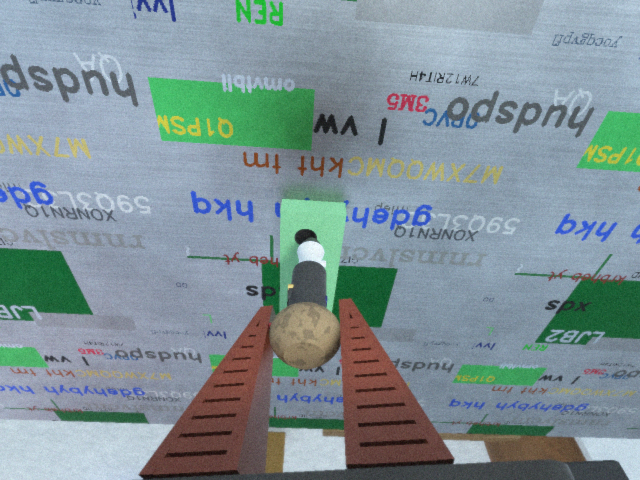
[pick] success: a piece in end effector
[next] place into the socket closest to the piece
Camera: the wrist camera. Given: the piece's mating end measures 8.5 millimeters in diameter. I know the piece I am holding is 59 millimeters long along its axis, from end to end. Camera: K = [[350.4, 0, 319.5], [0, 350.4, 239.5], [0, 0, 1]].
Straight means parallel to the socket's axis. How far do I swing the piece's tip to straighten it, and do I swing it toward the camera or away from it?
5.0°, toward the camera
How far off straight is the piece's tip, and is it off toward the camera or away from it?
5.0°, away from the camera
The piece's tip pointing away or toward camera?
away
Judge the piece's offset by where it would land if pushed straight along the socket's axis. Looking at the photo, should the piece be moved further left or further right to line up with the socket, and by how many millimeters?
Further left, 3 mm
